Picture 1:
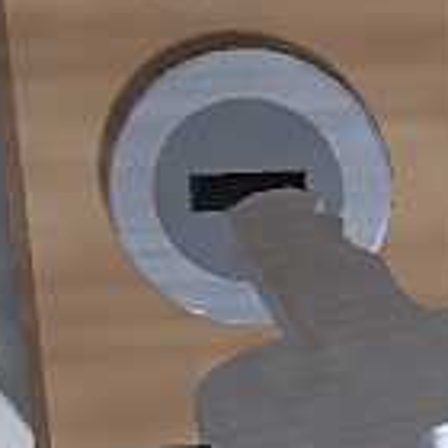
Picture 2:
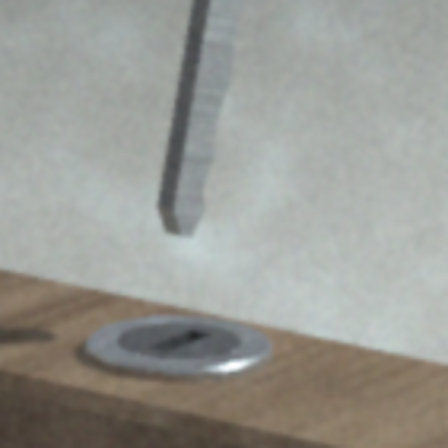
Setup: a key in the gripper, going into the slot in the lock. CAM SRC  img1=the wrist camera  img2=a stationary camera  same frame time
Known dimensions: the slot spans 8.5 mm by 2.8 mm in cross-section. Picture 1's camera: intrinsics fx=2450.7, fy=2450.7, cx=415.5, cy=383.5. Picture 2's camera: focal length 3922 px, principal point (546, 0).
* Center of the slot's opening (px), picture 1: (248, 191)
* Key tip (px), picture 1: (273, 205)
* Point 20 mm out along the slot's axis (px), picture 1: (225, 279)
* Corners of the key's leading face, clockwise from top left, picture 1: (254, 193), (289, 187), (292, 218), (258, 224)
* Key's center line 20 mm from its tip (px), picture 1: (338, 297)
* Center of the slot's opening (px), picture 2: (179, 341)
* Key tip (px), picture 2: (178, 234)
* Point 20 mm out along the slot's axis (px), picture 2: (182, 168)
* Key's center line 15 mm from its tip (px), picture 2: (201, 103)
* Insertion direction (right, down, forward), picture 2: [-0.04, 0.98, 0.21]
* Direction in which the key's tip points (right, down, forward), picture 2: [-0.17, 0.99, -0.02]
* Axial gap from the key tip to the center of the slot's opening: 11.4 mm
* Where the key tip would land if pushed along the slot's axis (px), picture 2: (176, 332)
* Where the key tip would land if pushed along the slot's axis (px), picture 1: (283, 159)

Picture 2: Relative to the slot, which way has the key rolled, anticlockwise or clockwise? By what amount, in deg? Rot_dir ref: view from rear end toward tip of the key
3.2 degrees anticlockwise

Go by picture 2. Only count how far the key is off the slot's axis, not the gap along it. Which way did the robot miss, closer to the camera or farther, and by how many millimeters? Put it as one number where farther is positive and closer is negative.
+3.5 mm

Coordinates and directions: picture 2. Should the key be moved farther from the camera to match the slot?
No

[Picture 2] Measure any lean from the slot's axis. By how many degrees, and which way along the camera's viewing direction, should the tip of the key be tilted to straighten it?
12.2° away from the camera

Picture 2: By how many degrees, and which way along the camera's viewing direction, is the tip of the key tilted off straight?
12.2° toward the camera
